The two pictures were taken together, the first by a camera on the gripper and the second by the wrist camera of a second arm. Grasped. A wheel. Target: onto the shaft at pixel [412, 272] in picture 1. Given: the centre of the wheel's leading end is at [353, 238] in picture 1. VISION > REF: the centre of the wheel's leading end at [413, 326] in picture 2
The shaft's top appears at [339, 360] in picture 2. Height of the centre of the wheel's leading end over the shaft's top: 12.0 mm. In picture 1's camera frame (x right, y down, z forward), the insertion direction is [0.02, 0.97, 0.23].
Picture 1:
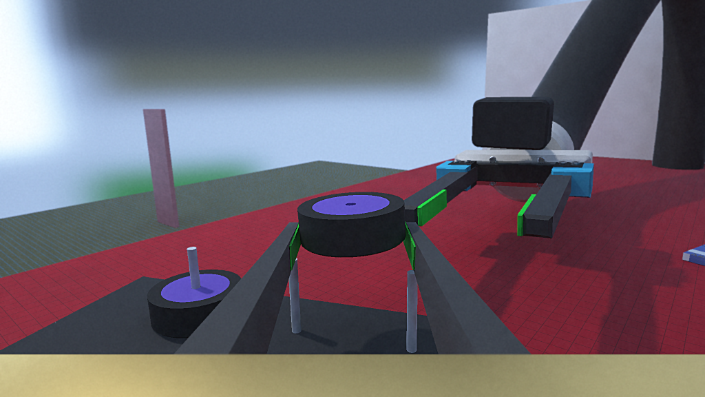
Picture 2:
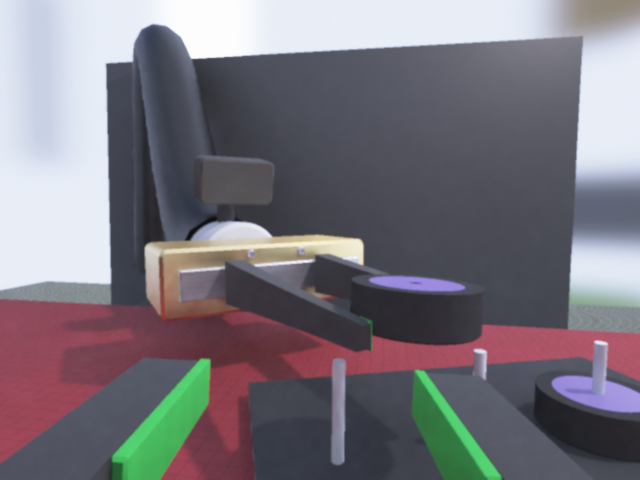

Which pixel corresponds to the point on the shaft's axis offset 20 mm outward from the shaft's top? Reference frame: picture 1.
[412, 227]

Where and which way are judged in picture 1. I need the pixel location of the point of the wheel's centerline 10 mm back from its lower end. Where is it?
[351, 217]

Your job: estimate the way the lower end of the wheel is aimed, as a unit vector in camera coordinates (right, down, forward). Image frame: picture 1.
[0.07, 0.97, 0.24]

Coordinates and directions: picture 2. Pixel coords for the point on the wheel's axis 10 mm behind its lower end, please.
[414, 299]

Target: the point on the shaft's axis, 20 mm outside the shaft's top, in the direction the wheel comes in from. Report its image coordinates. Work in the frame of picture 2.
[339, 306]

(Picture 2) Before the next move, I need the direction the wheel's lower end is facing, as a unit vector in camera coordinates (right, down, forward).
[-0.05, 1.00, 0.04]

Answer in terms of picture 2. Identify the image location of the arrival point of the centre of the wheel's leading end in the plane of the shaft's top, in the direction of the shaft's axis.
[412, 358]

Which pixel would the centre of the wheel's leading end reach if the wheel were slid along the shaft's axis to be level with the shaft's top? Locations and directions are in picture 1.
[353, 263]

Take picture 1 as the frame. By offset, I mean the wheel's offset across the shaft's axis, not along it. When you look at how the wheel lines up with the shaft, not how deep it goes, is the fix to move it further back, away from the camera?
No

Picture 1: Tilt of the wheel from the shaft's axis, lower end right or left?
right

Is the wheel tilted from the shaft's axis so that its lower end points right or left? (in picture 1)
right

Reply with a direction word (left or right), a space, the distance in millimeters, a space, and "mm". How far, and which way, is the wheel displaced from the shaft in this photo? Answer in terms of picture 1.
left 25.9 mm

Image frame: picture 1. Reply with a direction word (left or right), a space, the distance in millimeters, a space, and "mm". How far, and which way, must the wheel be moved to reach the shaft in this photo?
right 25.9 mm

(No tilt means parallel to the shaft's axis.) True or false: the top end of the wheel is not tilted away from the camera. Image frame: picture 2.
False

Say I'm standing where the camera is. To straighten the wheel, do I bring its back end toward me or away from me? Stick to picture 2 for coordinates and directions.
Toward
